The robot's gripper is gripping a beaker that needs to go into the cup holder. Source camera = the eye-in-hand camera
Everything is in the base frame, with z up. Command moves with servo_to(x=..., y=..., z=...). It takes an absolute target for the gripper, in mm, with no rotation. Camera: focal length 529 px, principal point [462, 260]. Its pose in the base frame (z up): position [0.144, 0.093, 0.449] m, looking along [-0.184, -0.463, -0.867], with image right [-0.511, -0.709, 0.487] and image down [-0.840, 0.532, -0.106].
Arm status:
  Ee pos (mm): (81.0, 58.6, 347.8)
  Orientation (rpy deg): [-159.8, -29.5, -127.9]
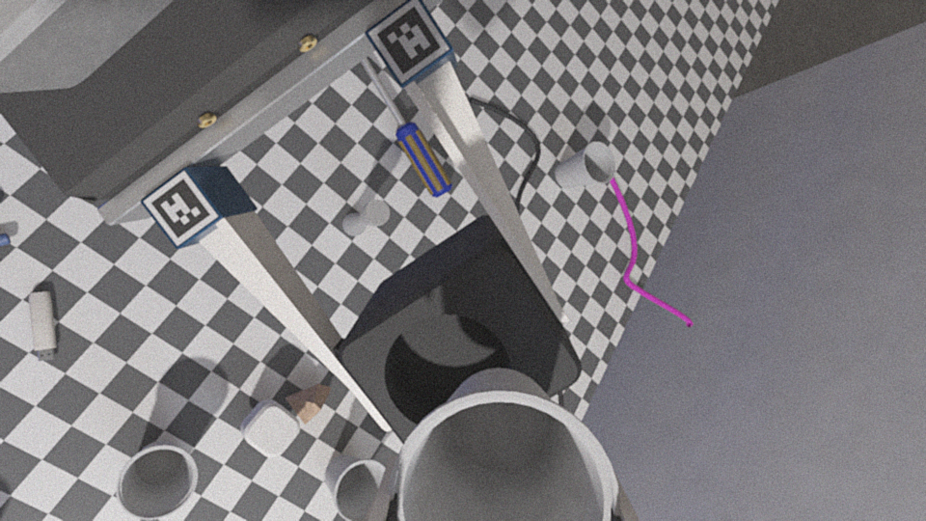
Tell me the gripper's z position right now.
347.8
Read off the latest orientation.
[-159.8, -29.5, -127.9]
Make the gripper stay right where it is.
servo_to(x=81.0, y=58.6, z=347.8)
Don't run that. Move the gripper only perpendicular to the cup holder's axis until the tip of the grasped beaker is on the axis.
servo_to(x=95.6, y=65.6, z=342.8)
